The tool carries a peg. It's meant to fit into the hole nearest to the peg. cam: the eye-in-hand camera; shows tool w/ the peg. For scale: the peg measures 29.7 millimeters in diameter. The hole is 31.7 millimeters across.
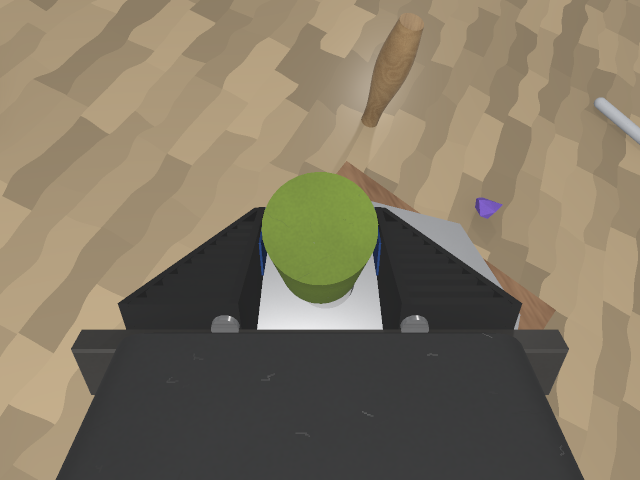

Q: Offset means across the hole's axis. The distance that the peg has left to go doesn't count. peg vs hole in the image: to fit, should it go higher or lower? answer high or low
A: high

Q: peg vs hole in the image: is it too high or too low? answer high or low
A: low

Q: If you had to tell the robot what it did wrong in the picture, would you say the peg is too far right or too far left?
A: I'd say it's too far left.

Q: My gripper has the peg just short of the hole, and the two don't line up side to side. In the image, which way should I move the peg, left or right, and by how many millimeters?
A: Right, 3 mm

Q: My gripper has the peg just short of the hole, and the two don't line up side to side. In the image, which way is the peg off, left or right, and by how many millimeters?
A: Left, 3 mm
